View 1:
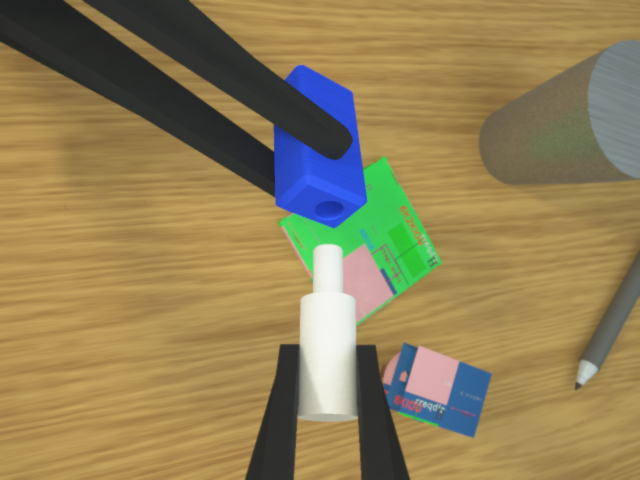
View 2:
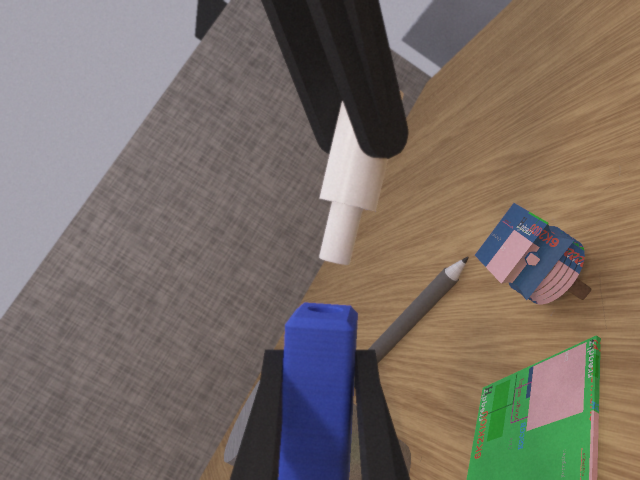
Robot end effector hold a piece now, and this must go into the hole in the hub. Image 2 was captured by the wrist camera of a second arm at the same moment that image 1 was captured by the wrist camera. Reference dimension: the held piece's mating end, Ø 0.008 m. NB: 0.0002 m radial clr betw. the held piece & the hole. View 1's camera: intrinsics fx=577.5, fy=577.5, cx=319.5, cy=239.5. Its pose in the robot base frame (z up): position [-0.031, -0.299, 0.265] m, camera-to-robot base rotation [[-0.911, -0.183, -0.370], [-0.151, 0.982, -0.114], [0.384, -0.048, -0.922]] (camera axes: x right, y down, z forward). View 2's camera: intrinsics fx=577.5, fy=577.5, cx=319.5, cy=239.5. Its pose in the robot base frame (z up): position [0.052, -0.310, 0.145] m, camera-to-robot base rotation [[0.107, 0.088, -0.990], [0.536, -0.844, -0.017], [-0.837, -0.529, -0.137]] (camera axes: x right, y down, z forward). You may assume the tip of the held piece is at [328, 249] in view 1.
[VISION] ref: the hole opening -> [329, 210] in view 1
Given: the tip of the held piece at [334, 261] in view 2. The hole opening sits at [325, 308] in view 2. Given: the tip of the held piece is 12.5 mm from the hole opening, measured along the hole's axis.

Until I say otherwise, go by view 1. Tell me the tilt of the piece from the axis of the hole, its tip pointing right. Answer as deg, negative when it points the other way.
+4
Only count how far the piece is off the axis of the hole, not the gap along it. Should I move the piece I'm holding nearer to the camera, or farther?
I should move it nearer.
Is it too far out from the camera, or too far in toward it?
Too far out from the camera, 1.2 mm.
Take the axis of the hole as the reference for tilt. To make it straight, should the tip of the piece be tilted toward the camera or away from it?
The tip should be tilted 10° away from the camera.
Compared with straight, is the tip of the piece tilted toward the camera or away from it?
The tip is tilted 10° toward the camera.
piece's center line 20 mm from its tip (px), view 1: [327, 319]
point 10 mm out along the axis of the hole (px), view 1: [331, 239]
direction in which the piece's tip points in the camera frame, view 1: [0.01, -0.91, 0.41]
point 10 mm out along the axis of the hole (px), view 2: [327, 270]
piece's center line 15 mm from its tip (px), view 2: [347, 204]
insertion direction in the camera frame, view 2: [-0.05, 1.00, 0.08]
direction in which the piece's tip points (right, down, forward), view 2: [-0.23, 0.97, 0.05]
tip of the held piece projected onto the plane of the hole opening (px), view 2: [331, 309]
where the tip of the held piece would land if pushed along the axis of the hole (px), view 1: [325, 213]
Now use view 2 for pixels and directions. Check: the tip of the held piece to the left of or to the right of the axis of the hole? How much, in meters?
0.0017 m right
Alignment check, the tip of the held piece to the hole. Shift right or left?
left
